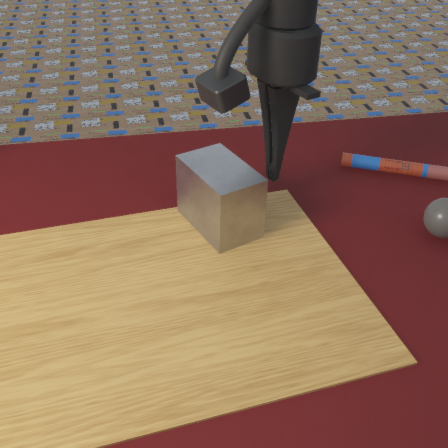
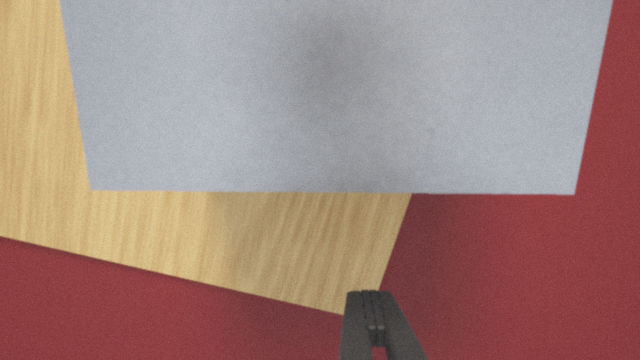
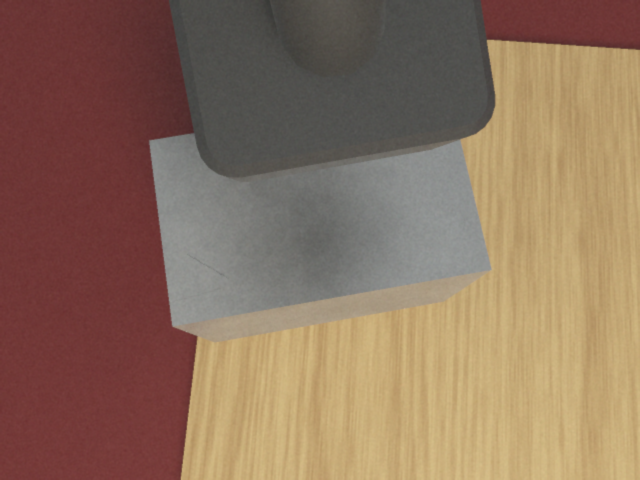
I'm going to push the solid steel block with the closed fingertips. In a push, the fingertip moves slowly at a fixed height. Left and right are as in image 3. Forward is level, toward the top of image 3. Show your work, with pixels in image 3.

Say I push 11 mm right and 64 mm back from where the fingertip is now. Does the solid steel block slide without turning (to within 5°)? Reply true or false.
Center of mass: [317, 232]
Path: [245, 46] to [273, 215]
Looking along the push, its line passes 13 mm right of the center of mass.
Pushing on the right turns it counterclockwise.
Answer: false
